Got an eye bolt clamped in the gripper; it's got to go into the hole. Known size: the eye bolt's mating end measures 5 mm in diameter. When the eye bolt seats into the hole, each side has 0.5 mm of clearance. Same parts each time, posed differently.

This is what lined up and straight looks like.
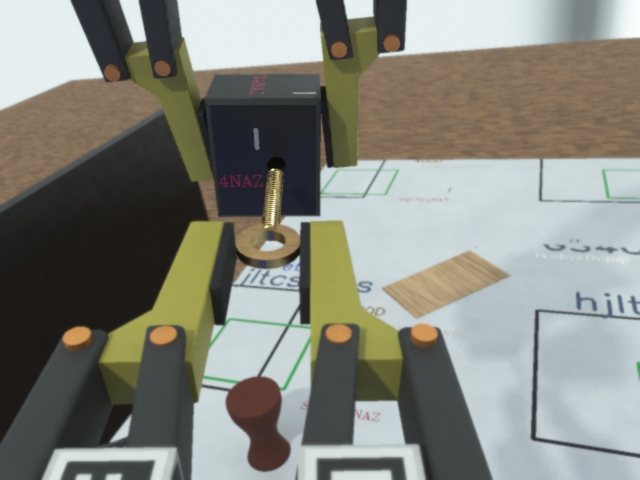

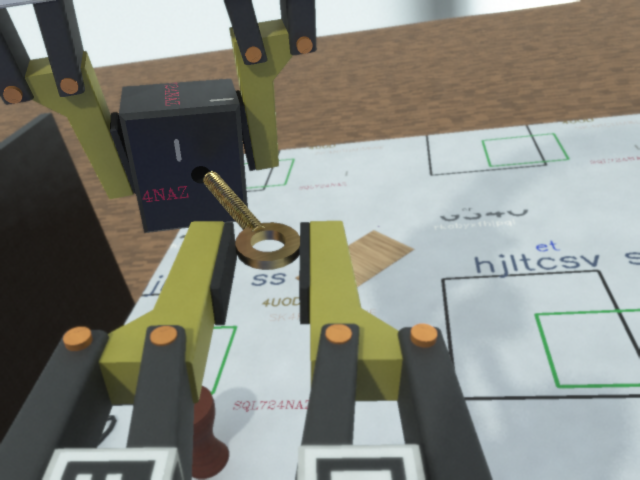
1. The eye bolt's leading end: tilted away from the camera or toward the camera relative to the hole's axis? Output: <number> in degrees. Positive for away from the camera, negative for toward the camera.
-2
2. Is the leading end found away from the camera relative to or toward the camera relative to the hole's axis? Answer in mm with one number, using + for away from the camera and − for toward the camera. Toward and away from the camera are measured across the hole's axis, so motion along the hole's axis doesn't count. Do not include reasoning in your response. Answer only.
-3
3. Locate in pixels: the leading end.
(210, 178)
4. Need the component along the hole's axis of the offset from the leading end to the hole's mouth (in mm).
9

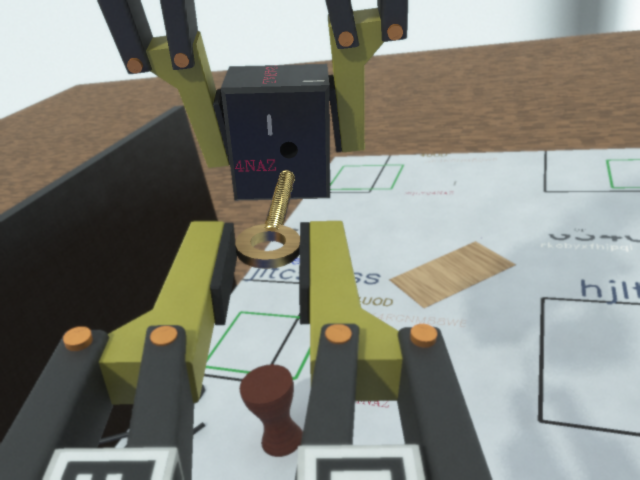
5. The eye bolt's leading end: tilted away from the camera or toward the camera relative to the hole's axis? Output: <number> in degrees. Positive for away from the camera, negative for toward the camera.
0
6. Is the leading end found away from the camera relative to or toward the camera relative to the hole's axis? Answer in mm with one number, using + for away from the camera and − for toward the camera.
0
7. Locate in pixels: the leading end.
(286, 177)
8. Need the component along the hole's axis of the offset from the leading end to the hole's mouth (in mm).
20

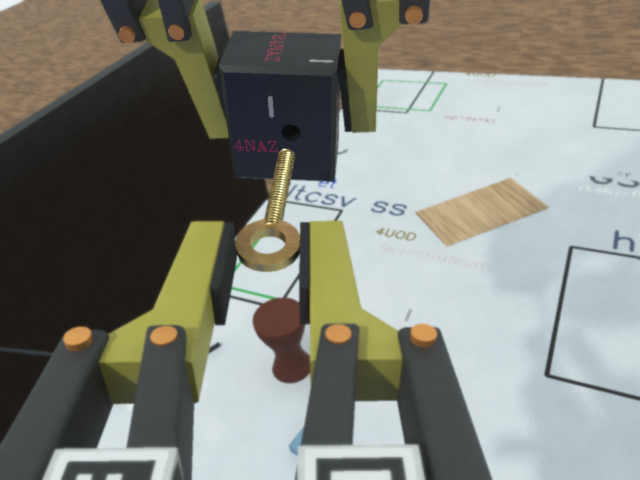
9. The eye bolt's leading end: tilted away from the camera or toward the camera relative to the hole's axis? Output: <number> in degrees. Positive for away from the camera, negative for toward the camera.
0
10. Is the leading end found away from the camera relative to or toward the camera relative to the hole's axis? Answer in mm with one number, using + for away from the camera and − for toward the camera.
0
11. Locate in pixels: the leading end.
(286, 155)
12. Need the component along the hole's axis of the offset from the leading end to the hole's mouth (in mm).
12

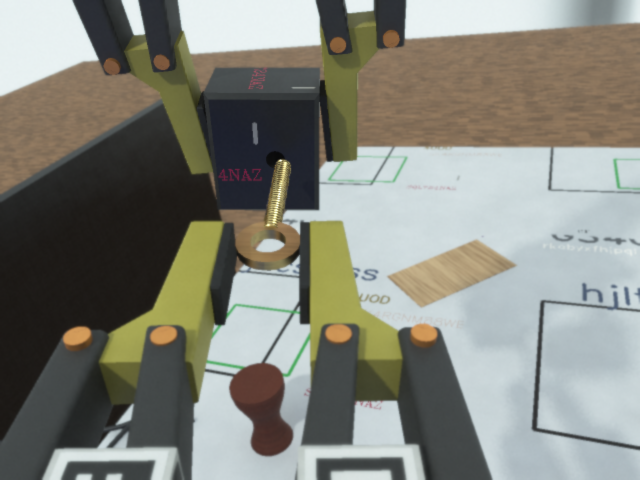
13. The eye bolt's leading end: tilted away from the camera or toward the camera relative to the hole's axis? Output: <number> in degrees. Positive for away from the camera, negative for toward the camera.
-4
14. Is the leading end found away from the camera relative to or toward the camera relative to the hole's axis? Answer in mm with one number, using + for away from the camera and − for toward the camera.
-3
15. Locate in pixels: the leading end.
(283, 166)
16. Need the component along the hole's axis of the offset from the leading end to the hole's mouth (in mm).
8

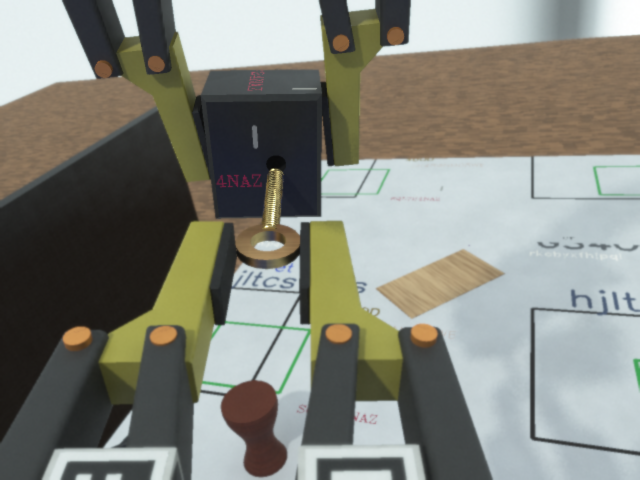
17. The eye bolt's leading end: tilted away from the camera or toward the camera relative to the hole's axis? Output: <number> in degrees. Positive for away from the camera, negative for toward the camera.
0
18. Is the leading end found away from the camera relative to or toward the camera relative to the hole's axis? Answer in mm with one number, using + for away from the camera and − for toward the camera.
3
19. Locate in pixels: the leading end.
(275, 175)
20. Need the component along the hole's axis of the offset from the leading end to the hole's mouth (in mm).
1
